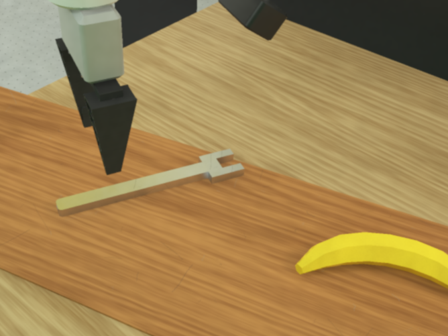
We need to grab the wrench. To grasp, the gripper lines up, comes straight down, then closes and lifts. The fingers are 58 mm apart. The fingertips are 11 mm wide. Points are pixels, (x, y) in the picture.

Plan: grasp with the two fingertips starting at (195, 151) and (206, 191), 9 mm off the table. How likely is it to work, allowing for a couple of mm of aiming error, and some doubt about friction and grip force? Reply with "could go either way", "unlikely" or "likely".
could go either way
